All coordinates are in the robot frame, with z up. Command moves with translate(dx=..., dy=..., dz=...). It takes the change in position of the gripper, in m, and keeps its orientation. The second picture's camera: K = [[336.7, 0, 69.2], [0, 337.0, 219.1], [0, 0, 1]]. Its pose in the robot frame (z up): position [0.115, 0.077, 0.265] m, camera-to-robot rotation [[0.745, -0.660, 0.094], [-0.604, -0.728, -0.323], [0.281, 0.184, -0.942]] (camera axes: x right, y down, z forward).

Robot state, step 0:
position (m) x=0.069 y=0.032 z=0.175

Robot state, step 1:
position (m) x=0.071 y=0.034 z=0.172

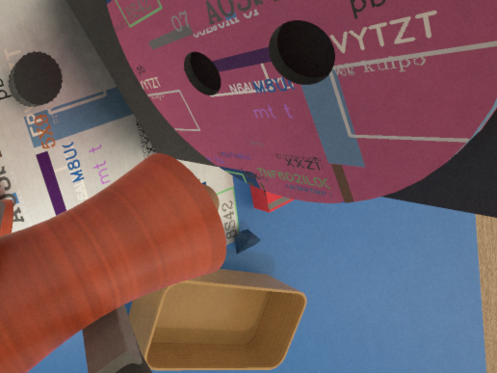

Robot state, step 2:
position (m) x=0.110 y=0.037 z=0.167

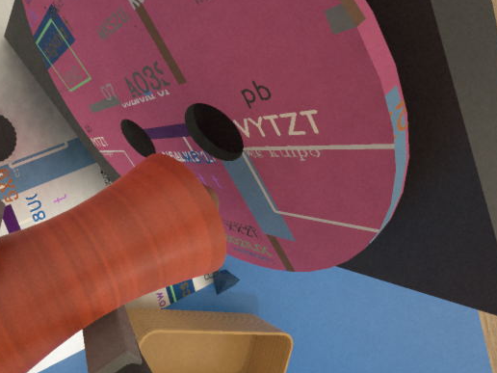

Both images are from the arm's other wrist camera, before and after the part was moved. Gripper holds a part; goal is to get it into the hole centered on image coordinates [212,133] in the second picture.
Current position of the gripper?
x=0.110 y=0.037 z=0.167
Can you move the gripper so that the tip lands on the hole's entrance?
translate(dx=0.012, dy=0.017, dz=0.001)
